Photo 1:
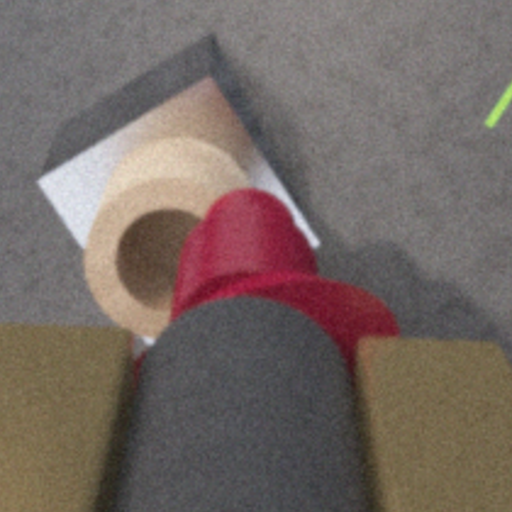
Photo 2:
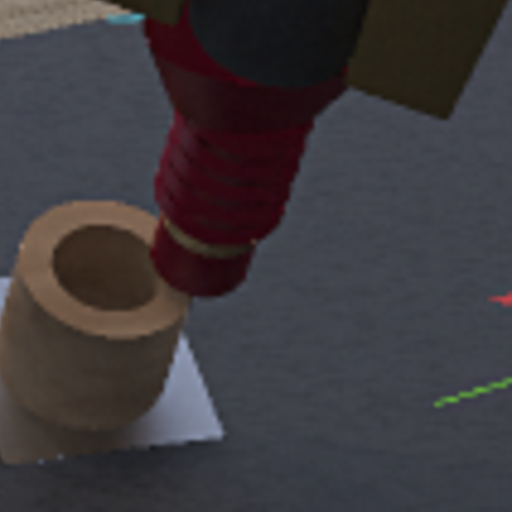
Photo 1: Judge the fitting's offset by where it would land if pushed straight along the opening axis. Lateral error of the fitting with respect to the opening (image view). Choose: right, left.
Right
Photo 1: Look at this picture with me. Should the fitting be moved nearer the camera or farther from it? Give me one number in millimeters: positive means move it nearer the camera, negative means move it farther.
-4.0 mm
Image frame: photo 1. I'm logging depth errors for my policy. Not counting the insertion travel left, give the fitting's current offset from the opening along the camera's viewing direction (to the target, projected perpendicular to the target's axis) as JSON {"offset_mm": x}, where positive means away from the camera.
{"offset_mm": -4.0}
